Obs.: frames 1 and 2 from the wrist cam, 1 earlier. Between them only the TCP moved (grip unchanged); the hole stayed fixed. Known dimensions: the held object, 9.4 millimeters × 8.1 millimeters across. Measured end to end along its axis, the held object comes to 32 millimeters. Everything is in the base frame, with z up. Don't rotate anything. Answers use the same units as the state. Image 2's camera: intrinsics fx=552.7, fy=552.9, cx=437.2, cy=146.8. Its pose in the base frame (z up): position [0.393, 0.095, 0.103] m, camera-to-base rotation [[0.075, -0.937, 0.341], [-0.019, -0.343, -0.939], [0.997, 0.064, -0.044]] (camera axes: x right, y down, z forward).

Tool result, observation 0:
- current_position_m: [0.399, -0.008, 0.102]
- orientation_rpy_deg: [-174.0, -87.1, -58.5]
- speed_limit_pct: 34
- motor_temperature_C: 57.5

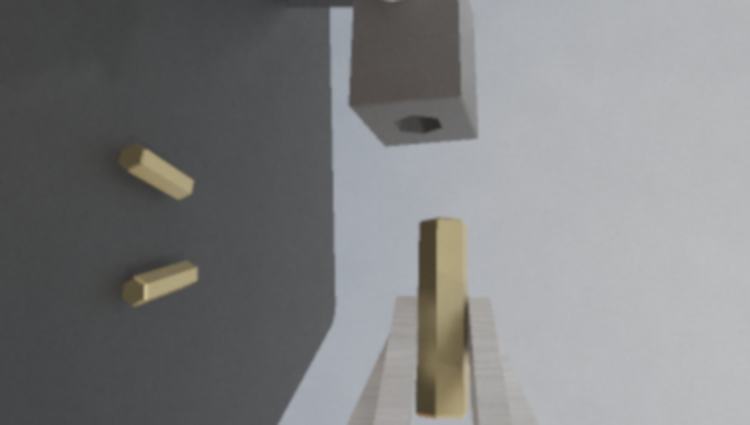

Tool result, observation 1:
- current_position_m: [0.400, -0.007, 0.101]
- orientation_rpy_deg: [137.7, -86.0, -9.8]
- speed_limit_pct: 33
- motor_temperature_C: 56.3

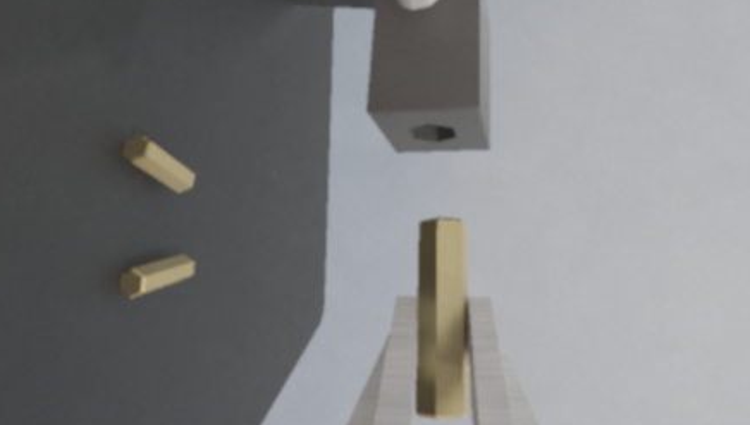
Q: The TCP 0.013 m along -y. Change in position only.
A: [0.000, -0.013, 0.000]
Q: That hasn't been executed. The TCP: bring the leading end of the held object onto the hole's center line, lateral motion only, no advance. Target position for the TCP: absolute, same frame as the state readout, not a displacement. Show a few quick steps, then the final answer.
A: Now at [0.400, -0.007, 0.101]
Move by [0.000, 0.001, -0.002]
x: 0.400 + 0.000 = 0.400
y: -0.007 + 0.001 = -0.006
z: 0.101 - 0.002 = 0.099
=> [0.400, -0.006, 0.099]
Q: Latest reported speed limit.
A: 33%
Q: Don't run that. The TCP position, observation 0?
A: [0.399, -0.008, 0.102]
